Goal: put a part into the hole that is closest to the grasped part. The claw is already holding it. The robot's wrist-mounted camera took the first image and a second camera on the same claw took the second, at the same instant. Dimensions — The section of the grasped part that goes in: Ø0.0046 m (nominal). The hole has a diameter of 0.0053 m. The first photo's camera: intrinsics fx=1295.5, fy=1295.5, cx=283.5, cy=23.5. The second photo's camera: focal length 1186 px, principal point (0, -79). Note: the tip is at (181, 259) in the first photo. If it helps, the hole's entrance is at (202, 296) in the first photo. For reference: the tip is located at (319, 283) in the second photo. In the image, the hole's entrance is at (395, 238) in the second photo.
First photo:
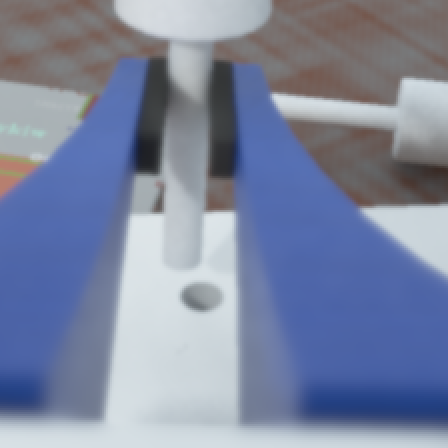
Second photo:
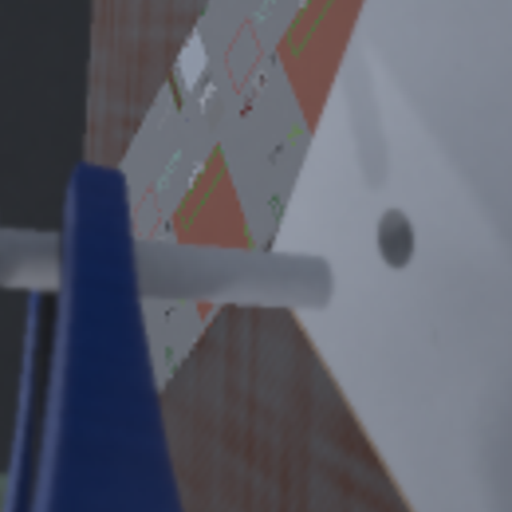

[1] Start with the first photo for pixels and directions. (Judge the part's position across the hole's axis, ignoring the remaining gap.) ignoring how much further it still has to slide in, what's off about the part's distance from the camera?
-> it's too close
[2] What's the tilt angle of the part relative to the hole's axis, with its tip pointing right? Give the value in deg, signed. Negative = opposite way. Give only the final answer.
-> 0
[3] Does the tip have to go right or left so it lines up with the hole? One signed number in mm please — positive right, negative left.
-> 2.6
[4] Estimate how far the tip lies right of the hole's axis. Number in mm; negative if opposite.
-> -2.6
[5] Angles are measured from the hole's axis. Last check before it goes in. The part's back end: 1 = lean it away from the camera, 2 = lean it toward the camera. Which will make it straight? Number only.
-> 2
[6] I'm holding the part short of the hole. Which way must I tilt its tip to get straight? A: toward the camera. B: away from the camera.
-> B
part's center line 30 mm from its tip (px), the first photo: (192, 20)
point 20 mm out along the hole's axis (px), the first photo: (210, 160)
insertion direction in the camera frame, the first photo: [-0.08, 0.87, 0.49]
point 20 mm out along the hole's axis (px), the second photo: (192, 235)
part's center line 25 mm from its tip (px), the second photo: (42, 260)
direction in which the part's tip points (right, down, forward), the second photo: [0.97, 0.14, 0.20]
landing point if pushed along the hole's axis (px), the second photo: (398, 283)
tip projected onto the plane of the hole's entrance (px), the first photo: (179, 312)
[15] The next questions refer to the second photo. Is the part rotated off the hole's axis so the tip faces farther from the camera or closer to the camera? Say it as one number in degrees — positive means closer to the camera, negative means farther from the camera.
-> 4
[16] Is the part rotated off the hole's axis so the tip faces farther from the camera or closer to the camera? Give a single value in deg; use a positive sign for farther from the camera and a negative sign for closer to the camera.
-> -4
